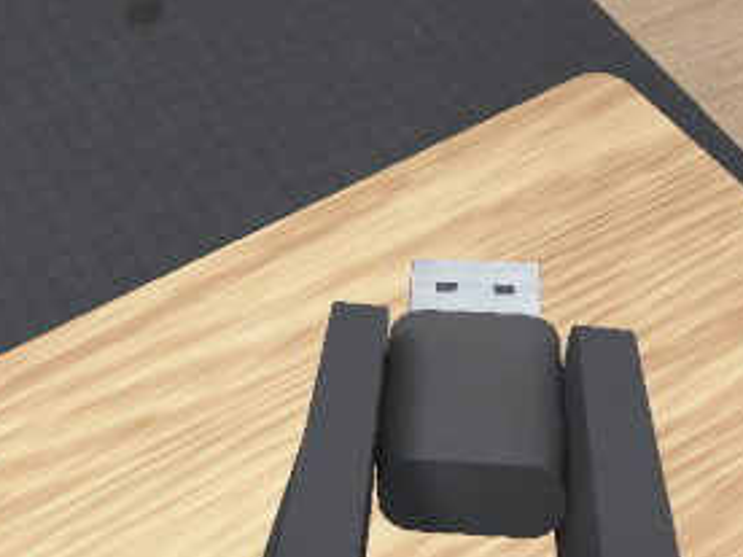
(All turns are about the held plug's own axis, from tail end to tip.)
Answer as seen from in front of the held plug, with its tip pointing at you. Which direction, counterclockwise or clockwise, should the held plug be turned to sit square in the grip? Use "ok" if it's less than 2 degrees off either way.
Counterclockwise
